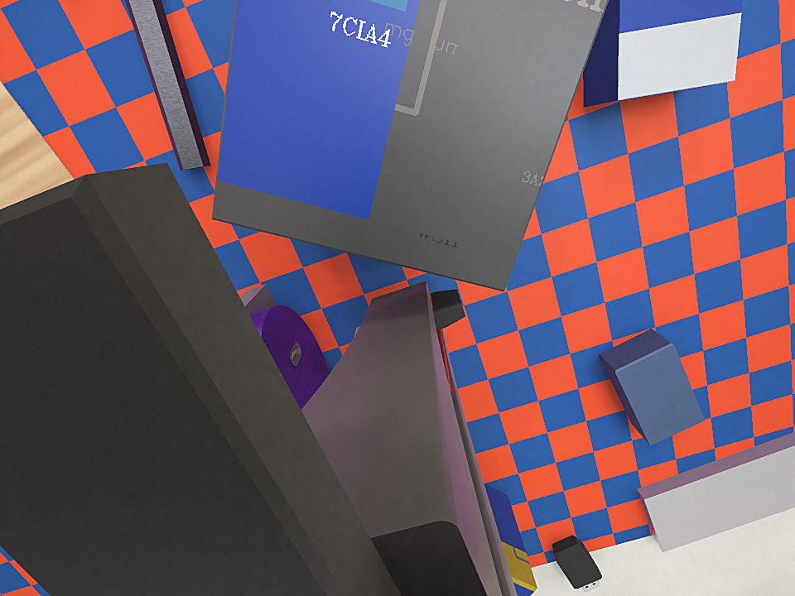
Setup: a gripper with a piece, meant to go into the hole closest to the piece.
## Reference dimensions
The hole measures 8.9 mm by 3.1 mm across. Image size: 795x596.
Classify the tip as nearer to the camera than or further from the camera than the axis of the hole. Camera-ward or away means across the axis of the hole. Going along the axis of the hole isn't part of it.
nearer
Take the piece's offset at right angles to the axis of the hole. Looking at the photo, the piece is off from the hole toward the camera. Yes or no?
Yes
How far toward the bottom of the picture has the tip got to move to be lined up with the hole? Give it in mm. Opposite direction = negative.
-0.7
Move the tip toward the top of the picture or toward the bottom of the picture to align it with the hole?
up
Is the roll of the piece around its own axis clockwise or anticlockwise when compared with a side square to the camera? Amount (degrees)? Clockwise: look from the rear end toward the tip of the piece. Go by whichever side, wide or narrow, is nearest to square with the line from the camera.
anticlockwise, 24°
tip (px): [356, 335]
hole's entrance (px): [296, 353]
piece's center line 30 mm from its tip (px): [453, 304]
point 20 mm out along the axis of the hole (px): [356, 333]
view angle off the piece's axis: 75°
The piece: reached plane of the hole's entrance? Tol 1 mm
no
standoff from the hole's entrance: 20.5 mm
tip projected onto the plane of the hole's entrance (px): [292, 357]
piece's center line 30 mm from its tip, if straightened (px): [452, 303]
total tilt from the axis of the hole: 2°
